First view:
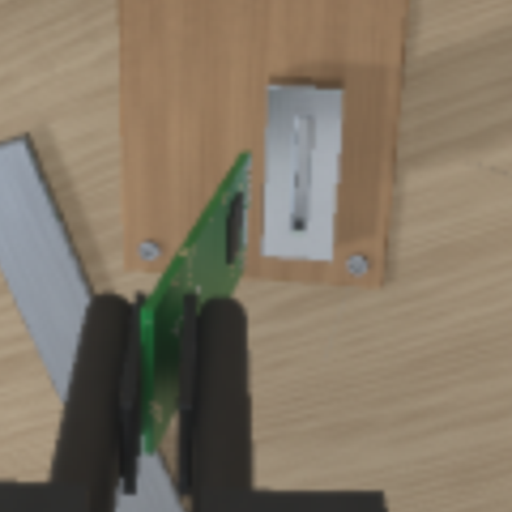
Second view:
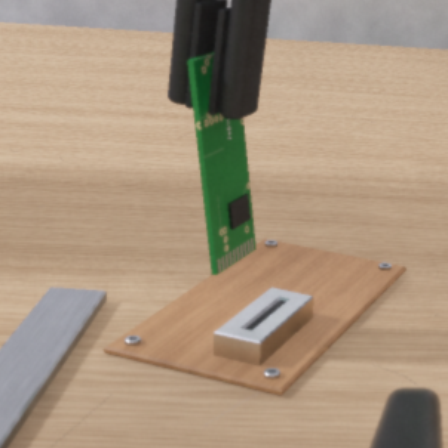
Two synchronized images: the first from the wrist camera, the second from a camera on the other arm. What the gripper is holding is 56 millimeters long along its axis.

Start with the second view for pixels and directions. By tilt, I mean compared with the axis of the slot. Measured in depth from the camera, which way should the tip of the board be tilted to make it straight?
Away from the camera

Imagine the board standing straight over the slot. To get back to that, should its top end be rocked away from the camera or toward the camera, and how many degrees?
Toward the camera, 3 degrees.

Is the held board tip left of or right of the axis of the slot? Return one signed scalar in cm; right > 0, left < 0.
-0.9

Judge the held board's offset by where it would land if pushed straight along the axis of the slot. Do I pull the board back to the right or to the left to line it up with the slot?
right

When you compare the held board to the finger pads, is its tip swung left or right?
Right

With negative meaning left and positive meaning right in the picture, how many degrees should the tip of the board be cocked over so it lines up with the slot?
-6°

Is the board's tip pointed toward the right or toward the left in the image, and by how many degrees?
Toward the right, 6°
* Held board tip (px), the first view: [244, 210]
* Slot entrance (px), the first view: [301, 177]
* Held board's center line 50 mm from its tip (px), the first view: [161, 360]
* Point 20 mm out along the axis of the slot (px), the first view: [295, 222]
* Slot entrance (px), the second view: [265, 312]
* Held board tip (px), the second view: [234, 262]
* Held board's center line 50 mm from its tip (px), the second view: [215, 77]
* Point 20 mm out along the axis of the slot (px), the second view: [267, 245]
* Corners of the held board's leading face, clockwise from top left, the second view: [211, 275], [251, 249], [256, 249], [217, 275]
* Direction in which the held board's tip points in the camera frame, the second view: [0.04, 0.94, 0.33]
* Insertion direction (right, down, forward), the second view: [-0.08, 0.93, 0.37]
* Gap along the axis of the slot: 1.4 cm
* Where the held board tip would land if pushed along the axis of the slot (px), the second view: [234, 308]
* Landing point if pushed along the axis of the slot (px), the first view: [250, 180]

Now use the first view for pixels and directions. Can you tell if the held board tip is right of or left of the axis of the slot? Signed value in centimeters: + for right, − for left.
-0.9

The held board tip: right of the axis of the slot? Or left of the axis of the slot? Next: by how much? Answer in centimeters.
Left, 0.9 cm
